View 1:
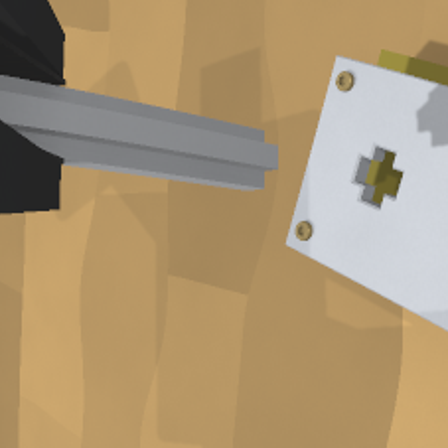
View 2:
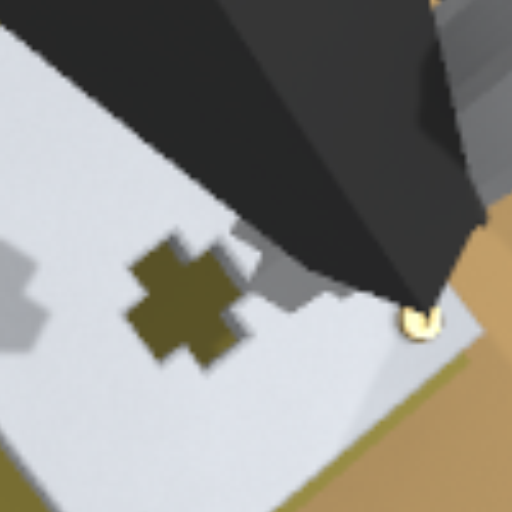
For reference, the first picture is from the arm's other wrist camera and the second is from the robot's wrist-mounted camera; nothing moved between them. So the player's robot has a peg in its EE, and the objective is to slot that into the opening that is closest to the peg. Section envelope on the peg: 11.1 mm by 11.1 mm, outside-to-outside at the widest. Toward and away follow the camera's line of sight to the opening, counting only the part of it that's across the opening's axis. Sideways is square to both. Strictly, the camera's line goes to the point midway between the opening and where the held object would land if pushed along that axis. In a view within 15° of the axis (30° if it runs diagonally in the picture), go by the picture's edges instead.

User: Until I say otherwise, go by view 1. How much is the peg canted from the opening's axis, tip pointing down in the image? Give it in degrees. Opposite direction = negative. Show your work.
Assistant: Tip at (257, 161)
50 mm back along its center line: (31, 121)
If it were straight, that would be at (18, 136)
The difference has a component of 15.7 px up in the image
At about 6.62 px/mm, that's 15.7 / 6.62 = 2.4 mm
Its tail end leans asin(2.4 / 50) = 3° that way, so its tip points down in the image
=> +3

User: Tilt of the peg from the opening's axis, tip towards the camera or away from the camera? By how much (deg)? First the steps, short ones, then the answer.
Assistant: If it were straight, the peg would be seen about 47° from end-on
It's seen about 43° from end-on
Its tail end leans 47 - 43 = 4° towards the camera, so its tip points away from the camera
=> Away, 4°

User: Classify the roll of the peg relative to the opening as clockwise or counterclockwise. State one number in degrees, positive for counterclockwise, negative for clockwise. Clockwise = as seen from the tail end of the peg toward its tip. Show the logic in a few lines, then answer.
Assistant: Across its tip, its midline runs from (257, 134) to (257, 187)
Matched to the opening, that would run from (265, 135) to (249, 186)
So it's rolled about 23° counterclockwise
=> +23
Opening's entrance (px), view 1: (376, 176)
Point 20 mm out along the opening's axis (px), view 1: (315, 168)
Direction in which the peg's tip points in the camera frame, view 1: [0.71, 0.01, 0.71]
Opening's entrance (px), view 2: (190, 301)
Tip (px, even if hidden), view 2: (296, 245)
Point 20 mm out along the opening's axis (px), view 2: (243, 272)
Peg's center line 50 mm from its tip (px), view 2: (467, 107)
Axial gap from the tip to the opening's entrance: 36.3 mm
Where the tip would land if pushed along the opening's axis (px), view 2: (190, 302)
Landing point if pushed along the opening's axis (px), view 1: (376, 176)

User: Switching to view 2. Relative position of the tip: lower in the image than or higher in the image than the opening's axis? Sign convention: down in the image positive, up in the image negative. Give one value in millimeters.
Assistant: +0.1
